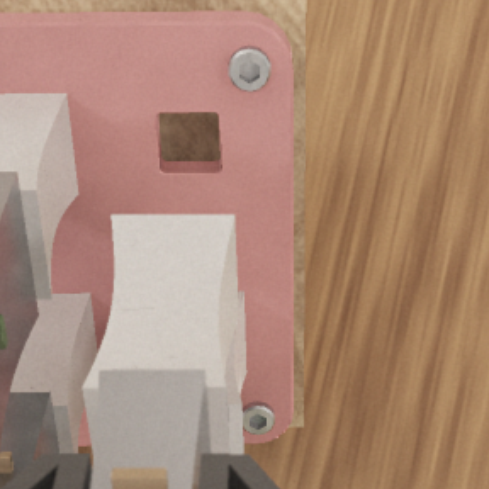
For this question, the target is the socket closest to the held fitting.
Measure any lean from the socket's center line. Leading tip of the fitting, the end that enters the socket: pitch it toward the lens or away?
Away
